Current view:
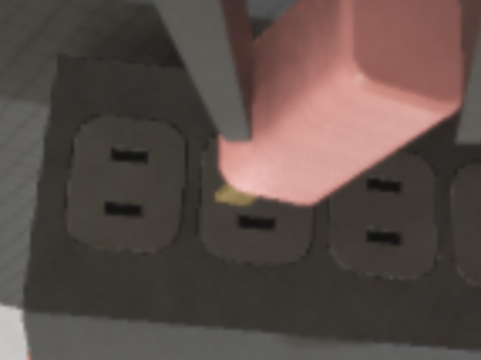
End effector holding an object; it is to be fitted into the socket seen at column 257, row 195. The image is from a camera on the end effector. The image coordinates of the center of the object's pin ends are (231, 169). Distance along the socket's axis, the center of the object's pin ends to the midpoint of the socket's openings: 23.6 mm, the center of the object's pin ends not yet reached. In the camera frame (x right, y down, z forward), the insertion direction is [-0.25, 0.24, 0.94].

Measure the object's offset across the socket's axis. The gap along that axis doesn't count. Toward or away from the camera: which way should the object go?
Away from the camera
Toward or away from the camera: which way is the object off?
Toward the camera
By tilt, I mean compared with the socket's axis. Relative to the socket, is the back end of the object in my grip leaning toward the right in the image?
Yes
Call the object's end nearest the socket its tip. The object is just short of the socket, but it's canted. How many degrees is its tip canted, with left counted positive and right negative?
+16°
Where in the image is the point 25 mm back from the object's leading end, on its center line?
(290, 120)
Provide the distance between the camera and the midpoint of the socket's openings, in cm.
22.5 cm
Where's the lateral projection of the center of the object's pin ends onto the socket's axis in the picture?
(277, 148)
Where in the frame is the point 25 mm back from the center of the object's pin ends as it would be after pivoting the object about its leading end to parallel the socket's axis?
(252, 109)
